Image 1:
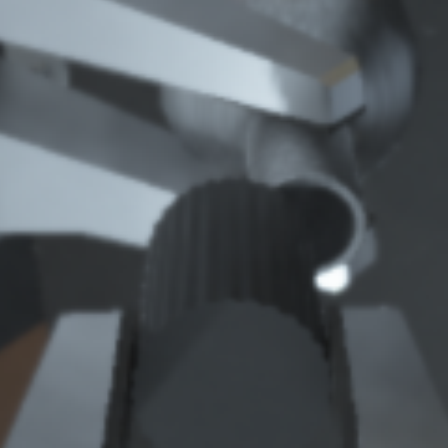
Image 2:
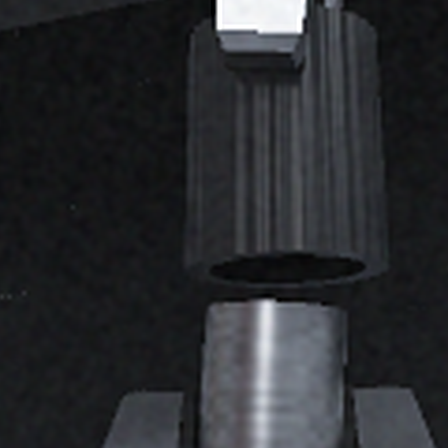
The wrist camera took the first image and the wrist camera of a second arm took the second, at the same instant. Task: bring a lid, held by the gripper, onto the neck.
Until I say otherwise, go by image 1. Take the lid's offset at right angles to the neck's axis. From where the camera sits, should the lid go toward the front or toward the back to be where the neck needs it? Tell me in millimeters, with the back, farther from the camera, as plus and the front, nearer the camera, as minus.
-1 mm

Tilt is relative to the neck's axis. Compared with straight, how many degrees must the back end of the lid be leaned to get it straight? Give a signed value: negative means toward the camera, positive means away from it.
+3°
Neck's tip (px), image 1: [308, 227]
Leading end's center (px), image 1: [230, 254]
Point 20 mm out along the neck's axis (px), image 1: [325, 371]
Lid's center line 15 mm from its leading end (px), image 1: [231, 354]
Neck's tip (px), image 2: [275, 308]
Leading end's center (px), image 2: [287, 270]
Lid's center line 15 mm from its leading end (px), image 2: [284, 86]
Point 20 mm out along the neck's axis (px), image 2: [284, 80]
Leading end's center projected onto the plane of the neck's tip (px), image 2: [286, 294]
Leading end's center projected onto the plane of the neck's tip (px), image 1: [230, 242]

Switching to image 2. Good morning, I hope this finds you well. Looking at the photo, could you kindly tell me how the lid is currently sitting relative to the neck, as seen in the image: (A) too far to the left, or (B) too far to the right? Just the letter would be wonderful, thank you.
B
